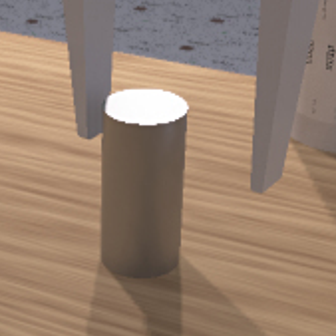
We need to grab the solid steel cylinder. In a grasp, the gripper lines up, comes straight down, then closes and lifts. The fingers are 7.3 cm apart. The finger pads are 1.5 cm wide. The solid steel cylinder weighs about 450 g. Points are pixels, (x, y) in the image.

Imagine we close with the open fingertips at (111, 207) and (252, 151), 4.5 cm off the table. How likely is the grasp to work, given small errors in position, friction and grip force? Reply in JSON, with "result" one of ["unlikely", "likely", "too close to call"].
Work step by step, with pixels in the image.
Way in: clear.
The fingers overlap it by 2.3 cm from their tips.
They meet a corner or a slope.
That's too steep for friction to hold.
Answer: {"result": "unlikely"}
